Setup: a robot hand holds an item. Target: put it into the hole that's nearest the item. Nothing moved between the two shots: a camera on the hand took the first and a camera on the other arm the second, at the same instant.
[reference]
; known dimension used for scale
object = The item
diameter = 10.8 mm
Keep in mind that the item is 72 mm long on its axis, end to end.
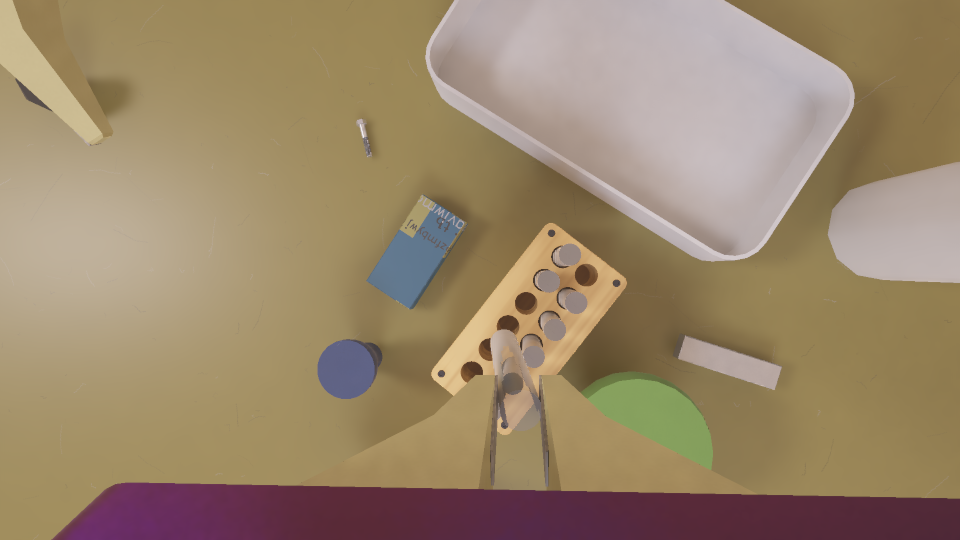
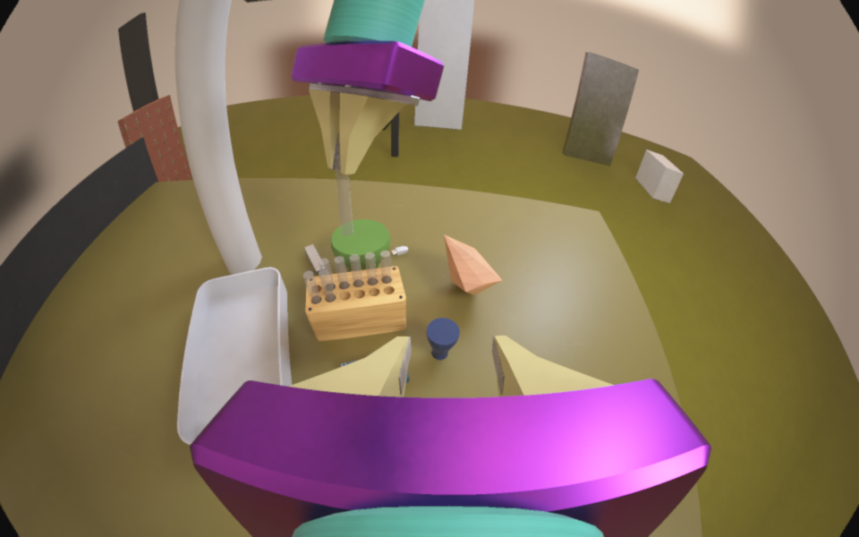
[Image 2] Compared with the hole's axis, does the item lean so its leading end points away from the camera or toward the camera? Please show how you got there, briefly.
Leading end at (347, 233)
50 mm back along its center line: (343, 181)
If it were straight, that would be at (341, 185)
The difference has a component of 3.5 px away from the camera
At about 0.54 px/mm, that's 3.5 / 0.54 = 6.5 mm
Its rear end leans asin(6.5 / 50) = 7° that way, so its leading end points toward the camera
=> Toward
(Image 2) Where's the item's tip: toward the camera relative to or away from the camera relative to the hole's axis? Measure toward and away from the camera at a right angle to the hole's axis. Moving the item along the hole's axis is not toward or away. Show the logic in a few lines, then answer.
Leading end at (347, 233), hole at (359, 294)
Gap along the axis ≈ 86.7 mm
Pushed straight in, it lands at (357, 295)
Its miss has a component of 1.3 px toward the camera
Scale that way ≈ 0.67 px/mm
Offset = 1.3 / 0.67 = 1.9 mm
=> Toward
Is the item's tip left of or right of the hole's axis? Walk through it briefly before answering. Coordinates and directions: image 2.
Leading end at (347, 233), hole at (359, 294)
Gap along the axis ≈ 86.7 mm
Pushed straight in, it lands at (357, 295)
Its miss has a component of 2.2 px left
Scale that way ≈ 0.89 px/mm
Offset = 2.2 / 0.89 = 2.5 mm
=> Left
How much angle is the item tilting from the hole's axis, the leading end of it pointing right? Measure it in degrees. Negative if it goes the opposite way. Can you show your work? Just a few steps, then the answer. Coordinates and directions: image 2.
Leading end at (347, 233)
50 mm back along its center line: (343, 181)
If it were straight, that would be at (341, 185)
The difference has a component of 1.9 px right
At about 1.19 px/mm, that's 1.9 / 1.19 = 1.6 mm
Its rear end leans asin(1.6 / 50) = 2° that way, so its leading end points left
=> -2
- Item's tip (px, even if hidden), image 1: (503, 342)
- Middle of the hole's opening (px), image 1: (508, 326)
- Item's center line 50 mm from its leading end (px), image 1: (513, 382)
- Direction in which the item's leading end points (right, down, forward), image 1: [-0.02, -0.08, 1.00]
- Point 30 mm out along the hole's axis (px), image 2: (356, 275)
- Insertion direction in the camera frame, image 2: [-0.06, 0.72, 0.69]
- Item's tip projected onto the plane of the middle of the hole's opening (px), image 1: (507, 320)
